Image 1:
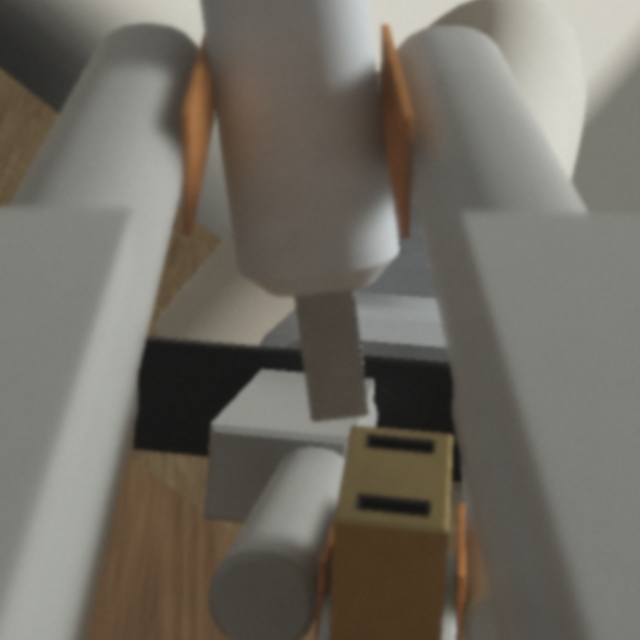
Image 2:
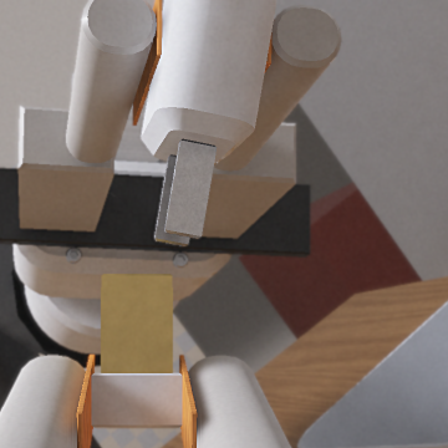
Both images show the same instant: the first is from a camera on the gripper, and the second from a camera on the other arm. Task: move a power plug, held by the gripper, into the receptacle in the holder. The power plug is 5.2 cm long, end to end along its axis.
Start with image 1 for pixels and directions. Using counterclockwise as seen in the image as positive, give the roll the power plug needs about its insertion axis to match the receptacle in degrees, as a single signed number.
-7
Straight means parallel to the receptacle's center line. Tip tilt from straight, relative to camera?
6° toward the camera.
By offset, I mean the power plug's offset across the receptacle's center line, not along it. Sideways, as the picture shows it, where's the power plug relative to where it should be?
Too far left
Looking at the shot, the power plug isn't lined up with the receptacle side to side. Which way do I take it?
Right
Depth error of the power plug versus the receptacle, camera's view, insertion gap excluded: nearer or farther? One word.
farther
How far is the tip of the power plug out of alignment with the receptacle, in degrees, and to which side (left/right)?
9 degrees, right
